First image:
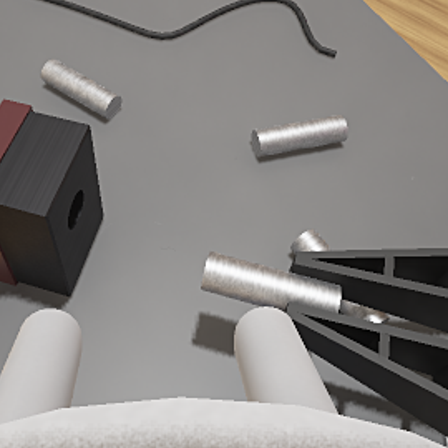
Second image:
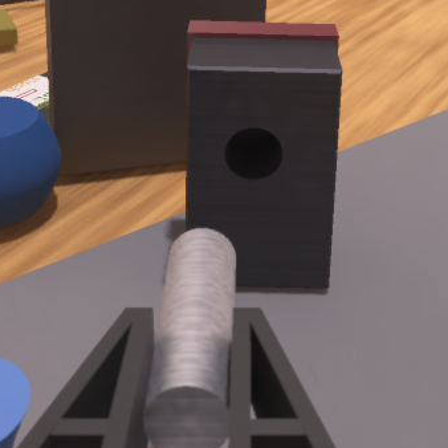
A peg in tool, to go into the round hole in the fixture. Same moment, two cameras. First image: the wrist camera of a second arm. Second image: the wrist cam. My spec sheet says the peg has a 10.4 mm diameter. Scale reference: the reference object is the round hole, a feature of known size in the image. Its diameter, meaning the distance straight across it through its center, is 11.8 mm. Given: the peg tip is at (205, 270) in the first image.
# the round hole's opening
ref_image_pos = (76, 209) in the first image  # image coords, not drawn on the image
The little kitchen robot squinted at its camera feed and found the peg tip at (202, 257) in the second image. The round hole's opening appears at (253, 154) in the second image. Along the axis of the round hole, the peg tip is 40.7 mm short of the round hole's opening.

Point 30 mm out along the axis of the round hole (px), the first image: (175, 236)
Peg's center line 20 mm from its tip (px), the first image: (280, 290)
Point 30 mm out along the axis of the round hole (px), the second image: (254, 233)
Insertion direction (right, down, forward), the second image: [0.00, -0.28, 0.96]
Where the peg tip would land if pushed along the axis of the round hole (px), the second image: (212, 145)
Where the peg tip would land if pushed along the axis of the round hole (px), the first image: (64, 231)

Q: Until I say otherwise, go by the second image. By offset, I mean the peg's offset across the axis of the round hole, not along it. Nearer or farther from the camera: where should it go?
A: farther

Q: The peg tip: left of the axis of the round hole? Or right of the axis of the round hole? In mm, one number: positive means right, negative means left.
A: -8.3

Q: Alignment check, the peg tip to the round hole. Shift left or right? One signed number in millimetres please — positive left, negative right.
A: -8.3
